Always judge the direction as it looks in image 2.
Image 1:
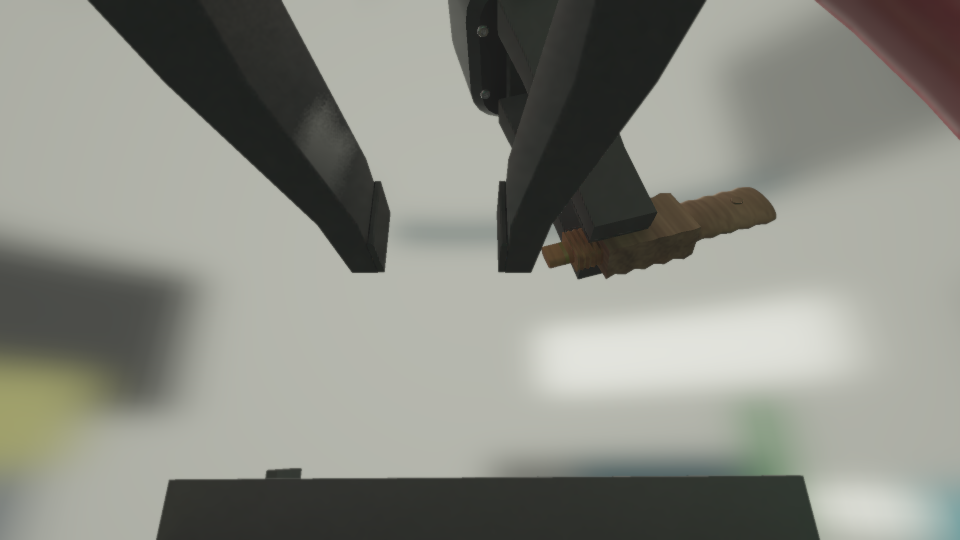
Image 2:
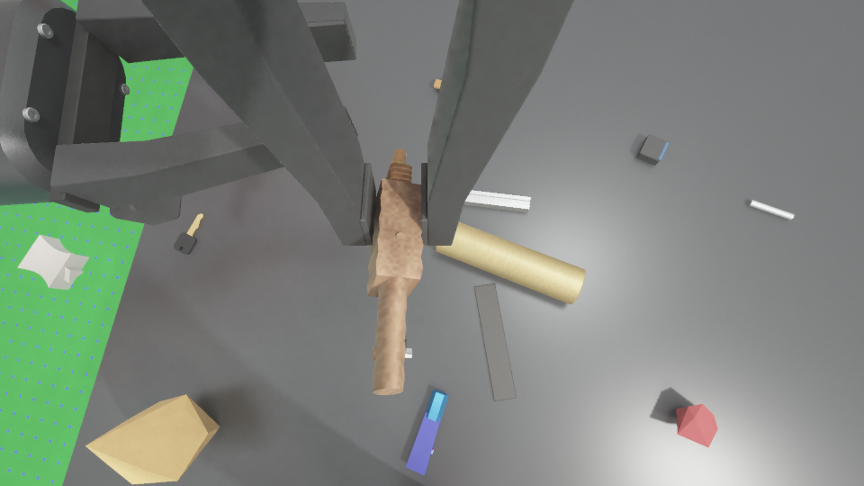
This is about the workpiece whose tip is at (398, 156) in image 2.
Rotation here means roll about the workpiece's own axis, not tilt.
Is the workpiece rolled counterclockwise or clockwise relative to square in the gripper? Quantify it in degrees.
15° clockwise
